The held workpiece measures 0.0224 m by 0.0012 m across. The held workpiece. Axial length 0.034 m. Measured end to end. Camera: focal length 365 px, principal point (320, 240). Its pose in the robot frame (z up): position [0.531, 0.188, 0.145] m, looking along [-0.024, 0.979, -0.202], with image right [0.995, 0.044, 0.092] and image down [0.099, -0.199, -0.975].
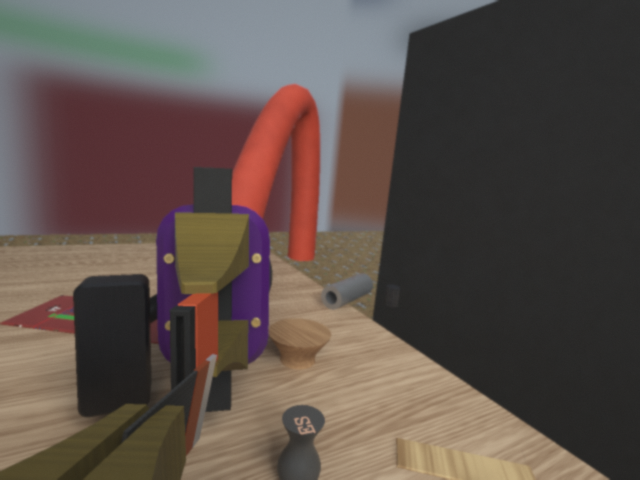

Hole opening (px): (179, 355)
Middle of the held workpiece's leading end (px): (206, 396)
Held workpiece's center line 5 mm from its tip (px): (196, 406)
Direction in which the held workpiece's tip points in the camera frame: [0.12, -0.04, 0.99]
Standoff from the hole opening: 0.017 m
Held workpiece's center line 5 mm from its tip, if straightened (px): (199, 407)
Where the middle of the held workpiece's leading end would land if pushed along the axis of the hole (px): (224, 367)
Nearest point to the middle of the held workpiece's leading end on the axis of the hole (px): (153, 382)

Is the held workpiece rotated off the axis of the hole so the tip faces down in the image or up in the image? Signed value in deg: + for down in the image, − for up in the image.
3

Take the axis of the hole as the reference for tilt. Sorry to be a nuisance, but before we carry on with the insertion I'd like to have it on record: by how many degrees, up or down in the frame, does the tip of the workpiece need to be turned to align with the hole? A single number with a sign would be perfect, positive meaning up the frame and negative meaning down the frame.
+3°

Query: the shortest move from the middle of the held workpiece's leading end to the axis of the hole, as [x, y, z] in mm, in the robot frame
[-13.6, 0.0, 2.4]

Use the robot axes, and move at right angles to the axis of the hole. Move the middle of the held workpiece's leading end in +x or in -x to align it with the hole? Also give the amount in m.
-x, 0.014 m

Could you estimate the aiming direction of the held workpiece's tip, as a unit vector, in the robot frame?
[0.09, 0.98, -0.15]

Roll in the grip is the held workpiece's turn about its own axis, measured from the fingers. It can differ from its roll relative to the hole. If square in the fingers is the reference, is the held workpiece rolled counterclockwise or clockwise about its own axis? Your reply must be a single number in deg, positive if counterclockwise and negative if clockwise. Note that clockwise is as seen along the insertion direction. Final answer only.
-11

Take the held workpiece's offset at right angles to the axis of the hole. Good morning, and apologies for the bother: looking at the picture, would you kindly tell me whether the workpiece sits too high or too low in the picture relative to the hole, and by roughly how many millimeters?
Too low, by 4 mm

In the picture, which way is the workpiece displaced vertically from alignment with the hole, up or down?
Down

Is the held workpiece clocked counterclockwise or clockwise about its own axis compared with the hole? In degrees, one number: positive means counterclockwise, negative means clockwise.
-11

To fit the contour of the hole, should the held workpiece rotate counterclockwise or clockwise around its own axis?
Counterclockwise

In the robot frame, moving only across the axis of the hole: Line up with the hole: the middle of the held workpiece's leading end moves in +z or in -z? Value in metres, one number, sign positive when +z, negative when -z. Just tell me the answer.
0.002

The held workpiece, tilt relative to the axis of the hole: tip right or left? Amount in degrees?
Right, 6°
